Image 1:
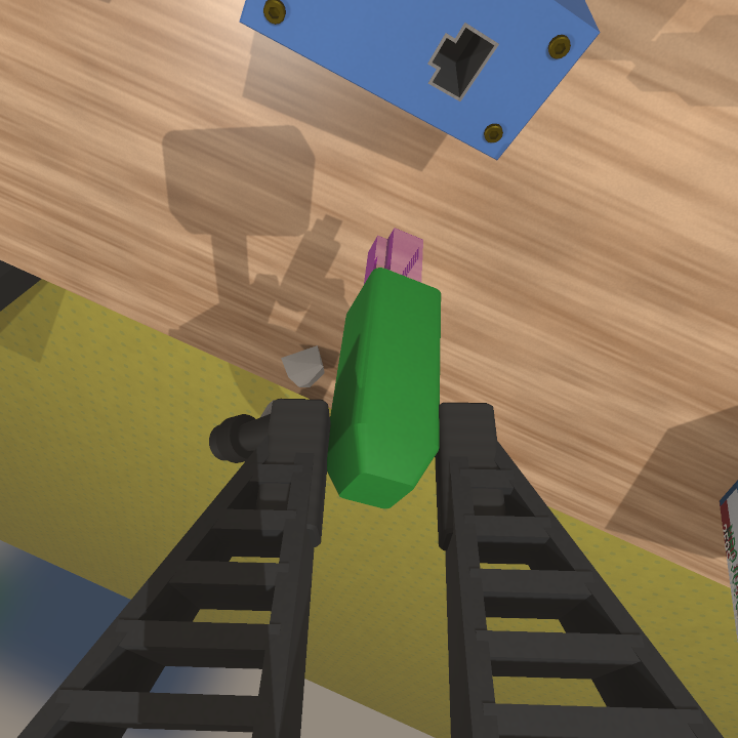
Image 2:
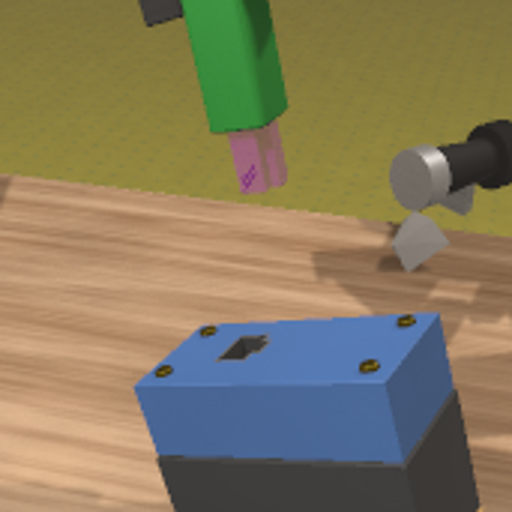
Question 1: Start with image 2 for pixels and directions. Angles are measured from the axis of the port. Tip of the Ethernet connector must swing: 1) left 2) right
2

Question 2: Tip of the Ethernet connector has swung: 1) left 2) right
1

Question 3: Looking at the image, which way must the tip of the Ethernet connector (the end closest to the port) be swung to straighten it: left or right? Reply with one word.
right

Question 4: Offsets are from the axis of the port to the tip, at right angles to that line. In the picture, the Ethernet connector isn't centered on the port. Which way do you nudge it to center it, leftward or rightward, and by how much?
Leftward, 15 mm

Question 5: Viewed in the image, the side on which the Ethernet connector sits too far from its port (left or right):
Right

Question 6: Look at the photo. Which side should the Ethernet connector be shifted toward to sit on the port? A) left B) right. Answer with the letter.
A

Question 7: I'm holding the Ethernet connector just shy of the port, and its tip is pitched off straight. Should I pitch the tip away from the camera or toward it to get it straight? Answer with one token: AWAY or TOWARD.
TOWARD

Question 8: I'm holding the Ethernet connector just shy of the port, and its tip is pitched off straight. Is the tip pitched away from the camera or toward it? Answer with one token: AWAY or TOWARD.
AWAY

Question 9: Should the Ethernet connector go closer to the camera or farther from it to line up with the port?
Closer

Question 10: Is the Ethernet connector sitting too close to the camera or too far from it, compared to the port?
Too far

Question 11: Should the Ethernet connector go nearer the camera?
Yes
